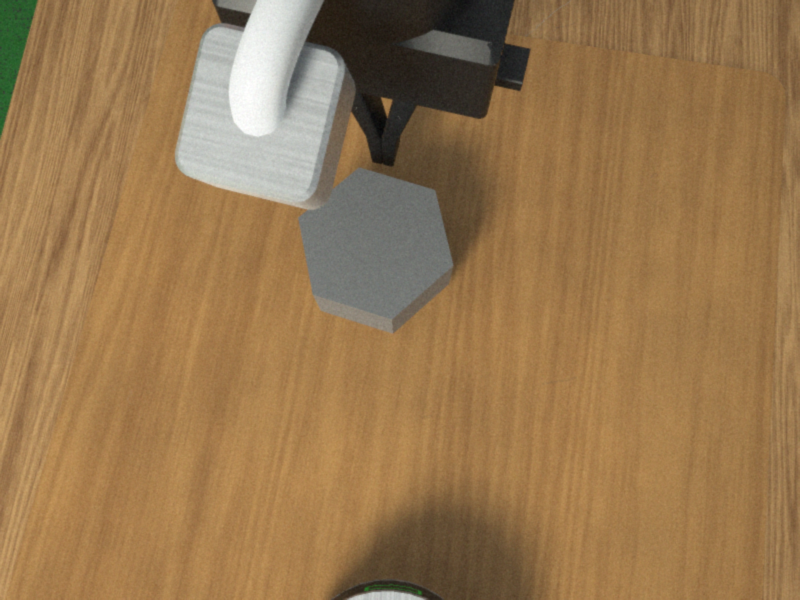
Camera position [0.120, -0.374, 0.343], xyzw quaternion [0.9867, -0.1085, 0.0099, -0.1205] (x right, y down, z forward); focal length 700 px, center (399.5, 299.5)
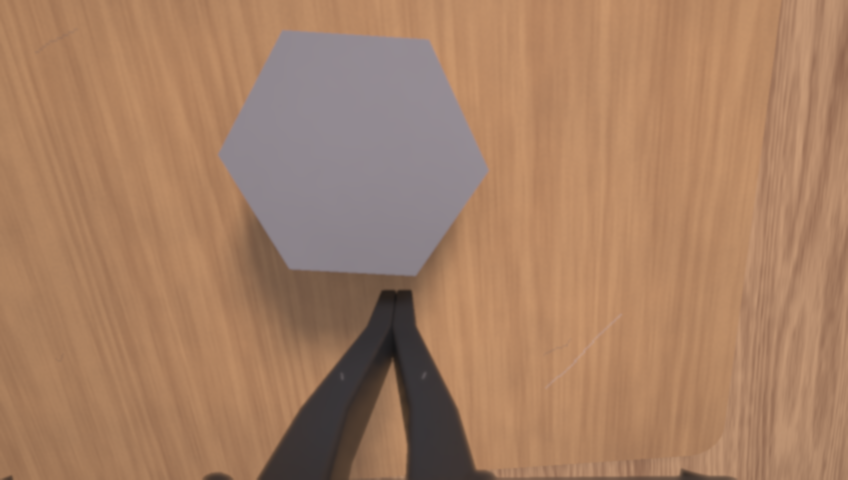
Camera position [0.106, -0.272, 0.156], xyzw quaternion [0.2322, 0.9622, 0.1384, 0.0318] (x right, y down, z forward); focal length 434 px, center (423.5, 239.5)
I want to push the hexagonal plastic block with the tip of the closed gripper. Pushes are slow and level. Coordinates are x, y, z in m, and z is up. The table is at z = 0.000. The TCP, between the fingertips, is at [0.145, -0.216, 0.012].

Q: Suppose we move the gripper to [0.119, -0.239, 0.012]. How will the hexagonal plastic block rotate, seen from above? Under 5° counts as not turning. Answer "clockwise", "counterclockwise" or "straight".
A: counterclockwise
